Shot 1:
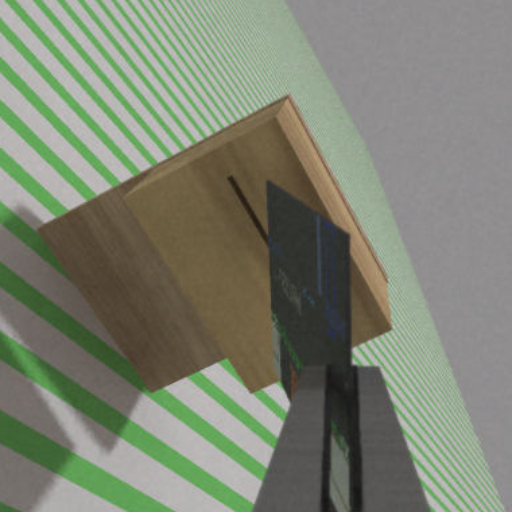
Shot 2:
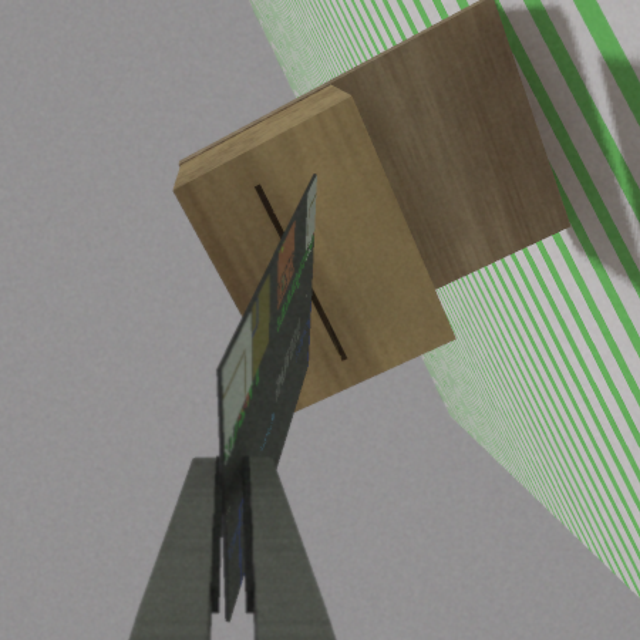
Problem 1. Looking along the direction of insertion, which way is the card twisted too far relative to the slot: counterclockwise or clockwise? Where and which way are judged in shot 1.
clockwise
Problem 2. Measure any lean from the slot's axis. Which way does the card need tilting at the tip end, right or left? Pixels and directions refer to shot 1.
Right
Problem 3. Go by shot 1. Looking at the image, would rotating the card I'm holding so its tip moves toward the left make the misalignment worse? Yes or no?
Yes
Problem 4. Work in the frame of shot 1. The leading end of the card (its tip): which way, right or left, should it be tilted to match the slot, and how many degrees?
Right, 12°
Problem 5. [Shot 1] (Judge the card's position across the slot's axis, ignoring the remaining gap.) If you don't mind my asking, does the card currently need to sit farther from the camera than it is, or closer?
closer
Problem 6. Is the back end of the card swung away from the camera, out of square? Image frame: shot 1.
No
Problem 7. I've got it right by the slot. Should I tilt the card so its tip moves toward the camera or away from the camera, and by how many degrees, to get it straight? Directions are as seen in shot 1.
Tip toward the camera, 12°
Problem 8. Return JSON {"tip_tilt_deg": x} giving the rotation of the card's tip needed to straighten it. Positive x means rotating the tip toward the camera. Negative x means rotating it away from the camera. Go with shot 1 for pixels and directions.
{"tip_tilt_deg": 12}
